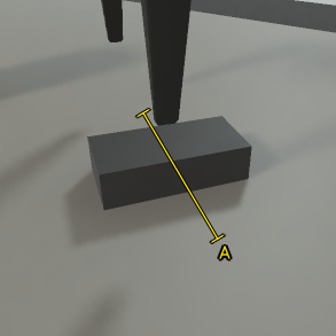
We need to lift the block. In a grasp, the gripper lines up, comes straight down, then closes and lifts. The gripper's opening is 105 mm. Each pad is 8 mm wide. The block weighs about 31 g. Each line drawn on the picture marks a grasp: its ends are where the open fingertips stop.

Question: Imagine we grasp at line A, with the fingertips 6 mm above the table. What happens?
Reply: It's held firmly, and lifts cleanly.
